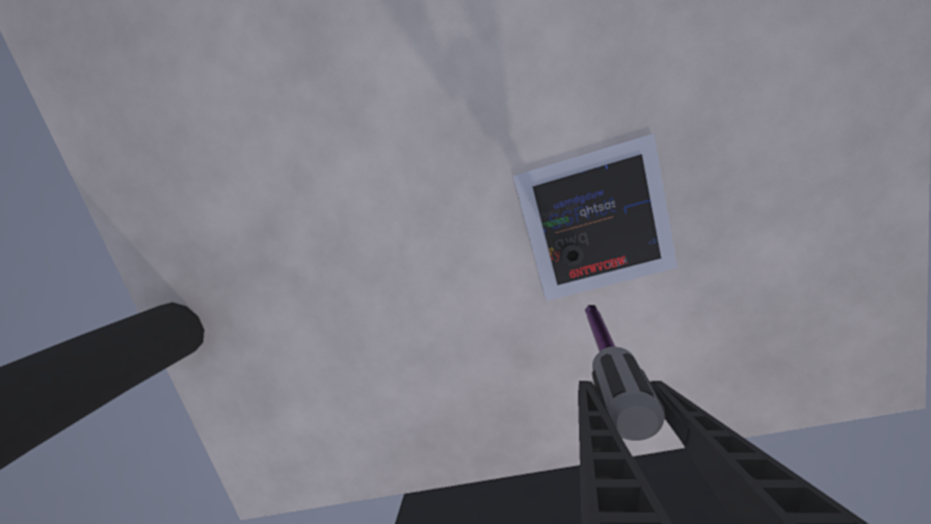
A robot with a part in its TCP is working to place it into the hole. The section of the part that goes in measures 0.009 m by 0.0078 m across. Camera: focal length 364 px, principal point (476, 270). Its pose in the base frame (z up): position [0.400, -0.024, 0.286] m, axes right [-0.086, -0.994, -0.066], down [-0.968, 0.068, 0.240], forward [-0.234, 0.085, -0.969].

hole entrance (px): (572, 255)
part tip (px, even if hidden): (591, 309)
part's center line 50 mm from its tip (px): (604, 343)
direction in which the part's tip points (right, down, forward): [0.15, -0.26, 0.95]
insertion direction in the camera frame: [0.07, -0.24, 0.97]
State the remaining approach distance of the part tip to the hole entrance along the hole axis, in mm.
Unclear at this size: roughly 8 to 37 mm. A closer look would settle it.
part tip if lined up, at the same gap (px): (581, 264)
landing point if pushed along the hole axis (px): (582, 296)
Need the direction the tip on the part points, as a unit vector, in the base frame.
[0.02, -0.09, -1.00]
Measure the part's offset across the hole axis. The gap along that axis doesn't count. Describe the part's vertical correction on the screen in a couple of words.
Move it up
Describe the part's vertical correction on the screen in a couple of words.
Move it up
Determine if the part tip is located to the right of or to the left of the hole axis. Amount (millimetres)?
right, 8.9 mm
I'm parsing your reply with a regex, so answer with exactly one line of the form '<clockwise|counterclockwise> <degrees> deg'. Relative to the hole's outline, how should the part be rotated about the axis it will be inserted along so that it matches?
counterclockwise 16.8 deg
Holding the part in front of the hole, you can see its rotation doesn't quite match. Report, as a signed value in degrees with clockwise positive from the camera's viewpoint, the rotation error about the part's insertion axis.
+16.8 degrees
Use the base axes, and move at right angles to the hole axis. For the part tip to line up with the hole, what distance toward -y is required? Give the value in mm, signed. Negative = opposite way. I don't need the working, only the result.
-6.2
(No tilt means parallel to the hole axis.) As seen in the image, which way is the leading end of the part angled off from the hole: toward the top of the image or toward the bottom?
top
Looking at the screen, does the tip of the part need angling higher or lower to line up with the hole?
Lower
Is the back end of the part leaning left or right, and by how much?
Left, 4.9°
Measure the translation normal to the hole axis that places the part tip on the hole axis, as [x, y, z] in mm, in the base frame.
[31.9, 6.2, 0.0]
